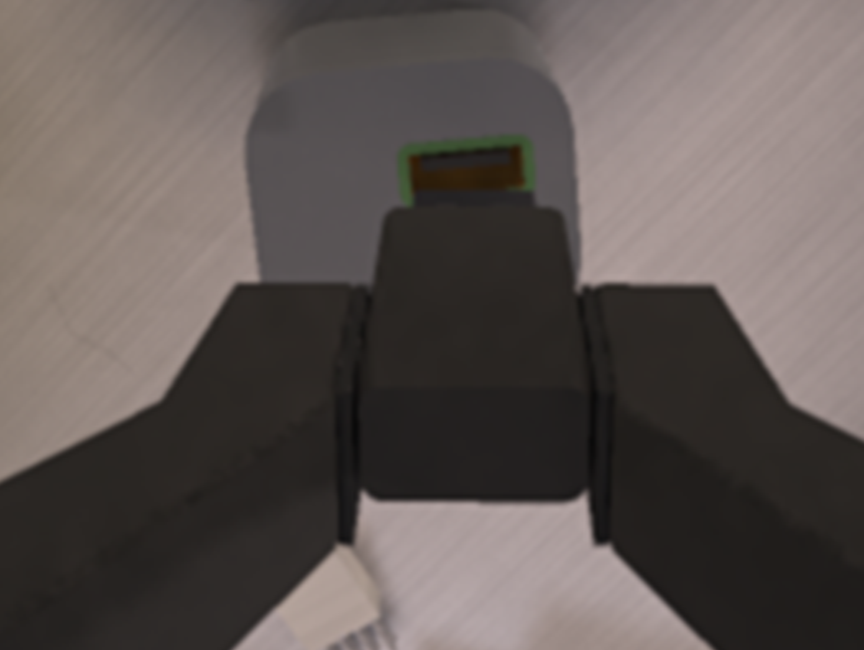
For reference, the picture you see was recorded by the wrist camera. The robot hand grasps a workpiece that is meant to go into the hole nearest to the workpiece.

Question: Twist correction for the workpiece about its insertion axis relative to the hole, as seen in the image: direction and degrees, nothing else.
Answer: counterclockwise 4°

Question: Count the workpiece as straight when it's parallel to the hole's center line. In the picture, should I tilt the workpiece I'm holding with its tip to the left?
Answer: Yes

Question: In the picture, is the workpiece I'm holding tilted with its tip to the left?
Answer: No
